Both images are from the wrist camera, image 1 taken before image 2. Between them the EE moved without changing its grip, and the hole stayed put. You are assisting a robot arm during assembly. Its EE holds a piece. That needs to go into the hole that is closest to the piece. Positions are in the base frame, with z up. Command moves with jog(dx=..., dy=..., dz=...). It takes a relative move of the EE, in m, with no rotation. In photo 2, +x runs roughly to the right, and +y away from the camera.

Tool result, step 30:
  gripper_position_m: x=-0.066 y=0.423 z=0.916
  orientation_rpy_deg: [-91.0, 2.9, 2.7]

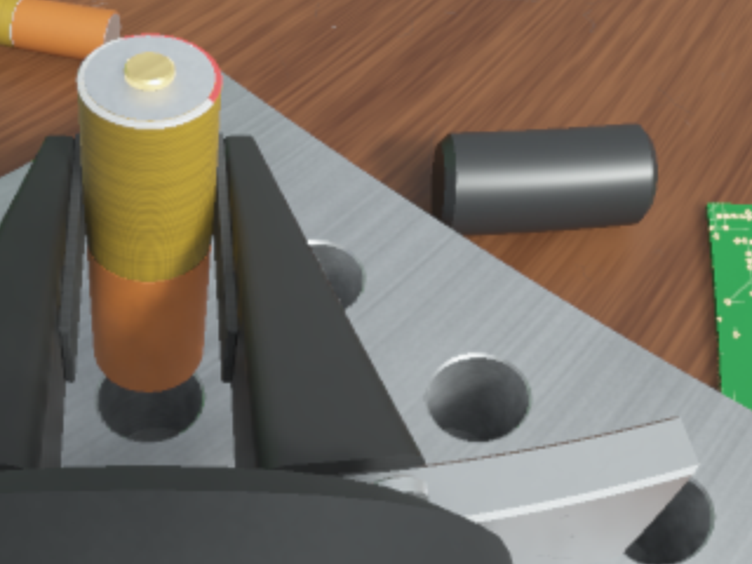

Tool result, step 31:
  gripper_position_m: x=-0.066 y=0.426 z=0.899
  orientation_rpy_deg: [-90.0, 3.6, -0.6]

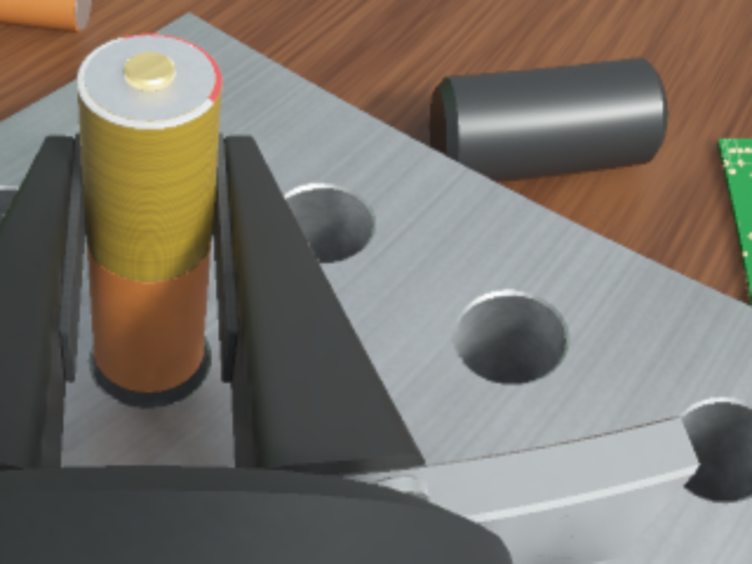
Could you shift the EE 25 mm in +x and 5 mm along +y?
jog(dx=0.025, dy=0.005, dz=0.000)
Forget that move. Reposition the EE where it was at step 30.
jog(dx=0.000, dy=-0.003, dz=0.017)
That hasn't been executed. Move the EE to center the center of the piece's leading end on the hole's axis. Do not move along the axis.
jog(dx=0.000, dy=0.000, dz=0.000)
